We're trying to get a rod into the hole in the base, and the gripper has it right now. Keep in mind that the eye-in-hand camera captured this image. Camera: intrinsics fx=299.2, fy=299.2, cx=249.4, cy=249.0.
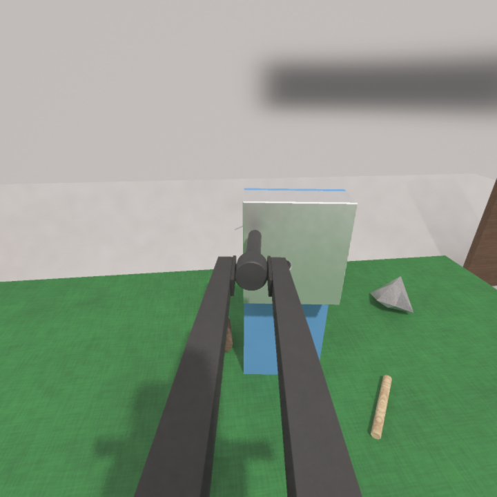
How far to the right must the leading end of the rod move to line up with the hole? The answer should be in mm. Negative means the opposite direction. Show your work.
Tip at (254, 236), hole at (284, 266)
Gap along the axis ≈ 7.1 mm
Pushed straight in, it lands at (254, 231)
Its miss has a component of 26.0 px to the left
Scale that way ≈ 1.48 px/mm
Offset = 26.0 / 1.48 = 17.6 mm
Answer: 17.6

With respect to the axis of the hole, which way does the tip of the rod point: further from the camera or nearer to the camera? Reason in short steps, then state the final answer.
If it were straight, the rod would be seen about 24° from end-on
It's seen about 21° from end-on
Its back end leans 24 - 21 = 3° nearer to the camera, so its tip points further from the camera
Answer: further

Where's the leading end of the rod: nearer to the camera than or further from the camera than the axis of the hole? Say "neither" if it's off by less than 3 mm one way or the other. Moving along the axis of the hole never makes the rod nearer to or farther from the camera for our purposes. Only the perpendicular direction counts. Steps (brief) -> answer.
Tip at (254, 236), hole at (284, 266)
Gap along the axis ≈ 7.1 mm
Pushed straight in, it lands at (254, 231)
Its miss has a component of 37.5 px nearer to the camera
Scale that way ≈ 1.32 px/mm
Offset = 37.5 / 1.32 = 28.4 mm
Answer: nearer

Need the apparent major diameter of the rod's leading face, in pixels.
13 px

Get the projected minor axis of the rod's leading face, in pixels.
12 px

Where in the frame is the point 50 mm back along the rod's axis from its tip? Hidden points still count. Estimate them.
(251, 273)

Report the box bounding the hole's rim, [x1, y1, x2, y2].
[278, 260, 291, 271]

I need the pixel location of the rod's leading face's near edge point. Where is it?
(254, 229)

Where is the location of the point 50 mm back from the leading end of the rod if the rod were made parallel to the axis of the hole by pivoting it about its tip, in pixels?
(255, 278)

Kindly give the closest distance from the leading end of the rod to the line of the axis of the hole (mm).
33.5 mm
